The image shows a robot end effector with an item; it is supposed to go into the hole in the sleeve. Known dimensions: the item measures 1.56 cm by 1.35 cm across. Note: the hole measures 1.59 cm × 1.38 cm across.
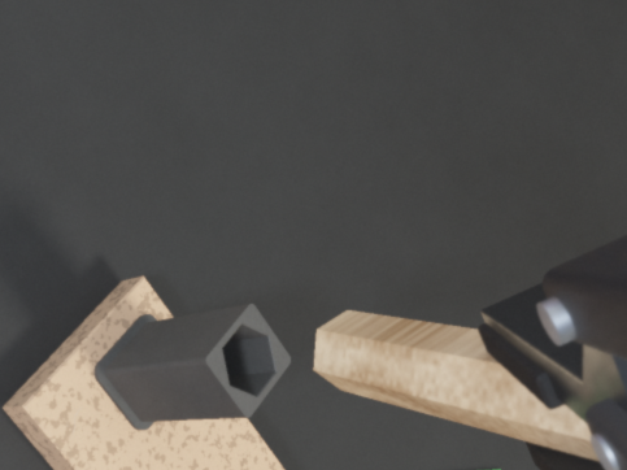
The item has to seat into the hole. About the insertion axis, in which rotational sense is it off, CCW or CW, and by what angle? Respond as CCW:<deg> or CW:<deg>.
CW:11.5
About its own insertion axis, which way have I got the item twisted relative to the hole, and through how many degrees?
Clockwise, through 11.5 degrees.
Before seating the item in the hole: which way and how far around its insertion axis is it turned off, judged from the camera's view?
clockwise 11.5°
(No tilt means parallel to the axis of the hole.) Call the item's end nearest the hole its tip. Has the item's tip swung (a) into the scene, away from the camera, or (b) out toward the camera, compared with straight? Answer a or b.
a
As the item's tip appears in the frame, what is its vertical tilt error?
Tip tilted up
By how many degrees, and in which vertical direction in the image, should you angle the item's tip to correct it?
11.0° down
